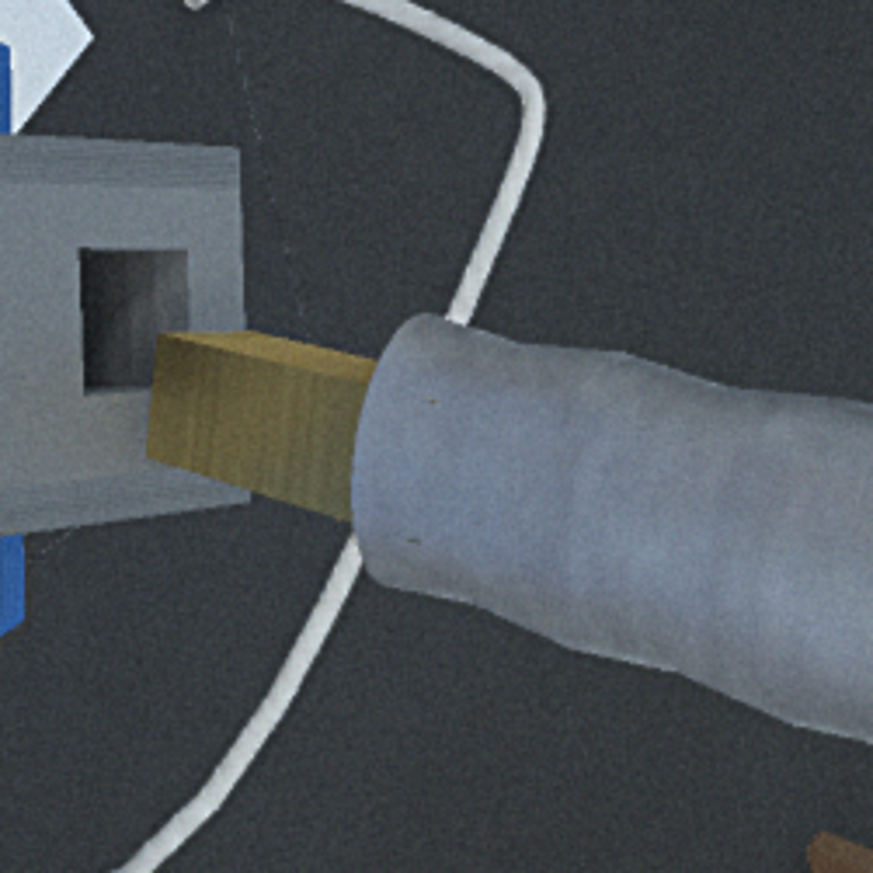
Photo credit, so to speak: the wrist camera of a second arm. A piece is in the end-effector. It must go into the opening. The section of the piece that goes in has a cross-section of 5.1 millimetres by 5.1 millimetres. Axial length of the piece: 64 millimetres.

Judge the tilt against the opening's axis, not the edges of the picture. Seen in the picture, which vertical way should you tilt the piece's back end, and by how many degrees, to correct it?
Up, 10°

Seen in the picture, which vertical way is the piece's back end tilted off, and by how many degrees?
Down, 10°

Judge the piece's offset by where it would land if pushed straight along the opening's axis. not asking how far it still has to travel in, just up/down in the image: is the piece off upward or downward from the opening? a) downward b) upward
a

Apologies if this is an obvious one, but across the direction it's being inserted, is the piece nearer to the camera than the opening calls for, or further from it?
further
